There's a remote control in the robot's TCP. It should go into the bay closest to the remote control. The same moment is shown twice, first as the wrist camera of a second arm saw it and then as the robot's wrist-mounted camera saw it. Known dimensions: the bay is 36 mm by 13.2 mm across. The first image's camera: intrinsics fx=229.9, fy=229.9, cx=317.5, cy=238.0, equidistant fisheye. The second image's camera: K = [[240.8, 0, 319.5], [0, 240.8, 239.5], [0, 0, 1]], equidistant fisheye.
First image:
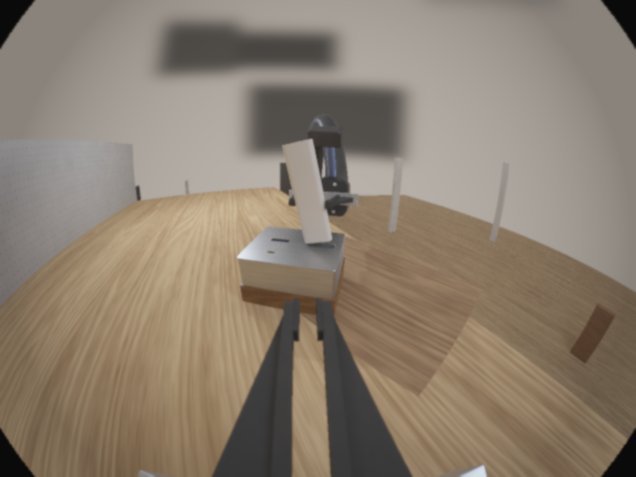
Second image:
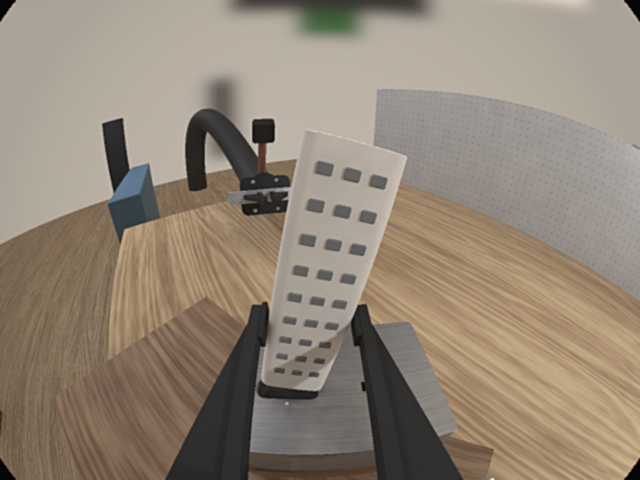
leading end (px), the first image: x=318, y=240
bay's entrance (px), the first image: x=320, y=244
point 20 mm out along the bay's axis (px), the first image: x=321, y=230
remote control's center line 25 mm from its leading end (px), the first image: x=314, y=222
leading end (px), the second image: x=292, y=380
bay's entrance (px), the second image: x=287, y=389
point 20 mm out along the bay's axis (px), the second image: x=284, y=370
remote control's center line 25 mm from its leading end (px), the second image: x=299, y=354
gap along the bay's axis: 7.0 mm
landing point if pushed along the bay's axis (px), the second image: x=292, y=386
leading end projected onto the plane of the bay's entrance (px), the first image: x=318, y=245

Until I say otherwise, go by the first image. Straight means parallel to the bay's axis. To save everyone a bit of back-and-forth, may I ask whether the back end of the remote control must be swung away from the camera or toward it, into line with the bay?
Toward

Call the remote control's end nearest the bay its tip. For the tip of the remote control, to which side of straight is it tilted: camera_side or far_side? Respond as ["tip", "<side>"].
["tip", "camera_side"]

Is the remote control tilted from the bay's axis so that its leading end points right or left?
right

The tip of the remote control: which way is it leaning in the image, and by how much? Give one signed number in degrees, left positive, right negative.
-11.7°

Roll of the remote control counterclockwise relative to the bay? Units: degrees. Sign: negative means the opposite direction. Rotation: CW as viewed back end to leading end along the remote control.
0.6

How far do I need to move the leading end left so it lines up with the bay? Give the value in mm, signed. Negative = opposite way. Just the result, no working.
-3.3

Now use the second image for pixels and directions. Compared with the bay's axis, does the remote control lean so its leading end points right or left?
left
